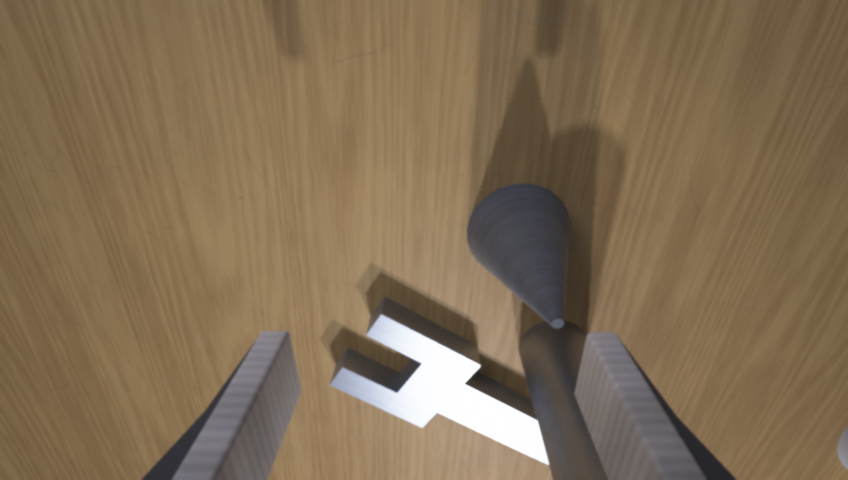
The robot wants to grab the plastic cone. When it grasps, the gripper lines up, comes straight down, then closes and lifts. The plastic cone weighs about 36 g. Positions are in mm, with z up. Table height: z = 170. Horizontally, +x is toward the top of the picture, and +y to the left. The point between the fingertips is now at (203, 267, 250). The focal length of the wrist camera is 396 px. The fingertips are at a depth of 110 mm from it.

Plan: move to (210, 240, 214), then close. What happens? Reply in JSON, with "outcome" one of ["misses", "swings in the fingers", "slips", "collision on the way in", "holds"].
{"outcome": "holds"}
